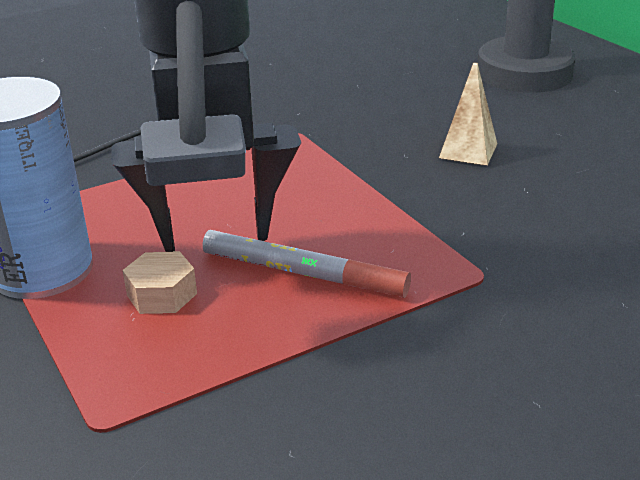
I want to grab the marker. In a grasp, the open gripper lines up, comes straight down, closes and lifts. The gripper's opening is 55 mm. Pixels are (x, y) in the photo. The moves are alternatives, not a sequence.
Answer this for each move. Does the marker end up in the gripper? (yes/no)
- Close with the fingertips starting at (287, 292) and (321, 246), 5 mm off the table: yes
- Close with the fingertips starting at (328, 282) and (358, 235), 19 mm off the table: no
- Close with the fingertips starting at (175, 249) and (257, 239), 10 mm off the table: no
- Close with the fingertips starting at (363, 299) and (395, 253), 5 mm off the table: yes
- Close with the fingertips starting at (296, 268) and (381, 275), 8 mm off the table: no
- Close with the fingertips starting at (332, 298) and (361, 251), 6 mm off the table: yes
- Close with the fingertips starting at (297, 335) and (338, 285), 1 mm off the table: no
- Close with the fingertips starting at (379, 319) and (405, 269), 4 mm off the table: yes
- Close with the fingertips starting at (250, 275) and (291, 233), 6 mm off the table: yes
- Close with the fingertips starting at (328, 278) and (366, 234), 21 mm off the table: no
